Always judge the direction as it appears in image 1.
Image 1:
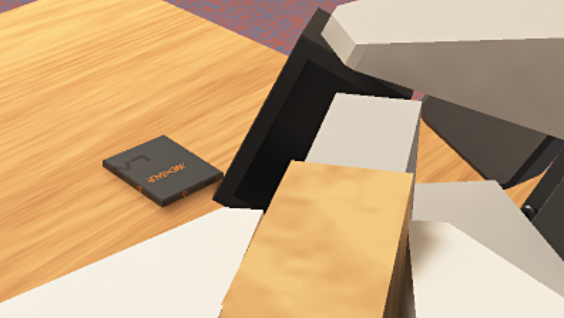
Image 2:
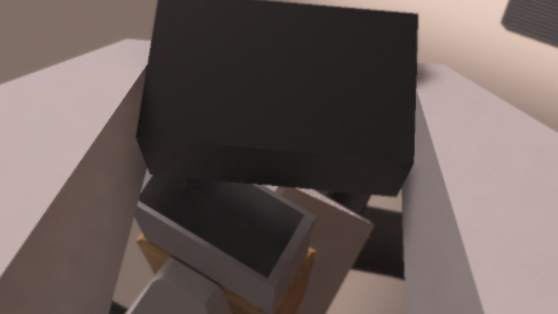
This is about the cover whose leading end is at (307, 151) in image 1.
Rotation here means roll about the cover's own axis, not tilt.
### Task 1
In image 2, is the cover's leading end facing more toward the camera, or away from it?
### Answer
Away
